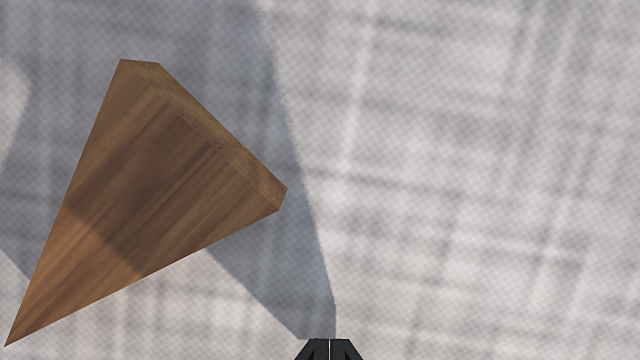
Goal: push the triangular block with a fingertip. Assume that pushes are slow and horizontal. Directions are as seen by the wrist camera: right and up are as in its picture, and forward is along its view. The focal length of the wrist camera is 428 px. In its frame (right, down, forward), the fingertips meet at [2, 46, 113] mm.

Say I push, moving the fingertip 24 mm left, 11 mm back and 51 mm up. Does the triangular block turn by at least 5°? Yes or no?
Yes

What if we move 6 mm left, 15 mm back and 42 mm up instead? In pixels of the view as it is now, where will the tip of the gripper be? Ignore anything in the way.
[303, 198]
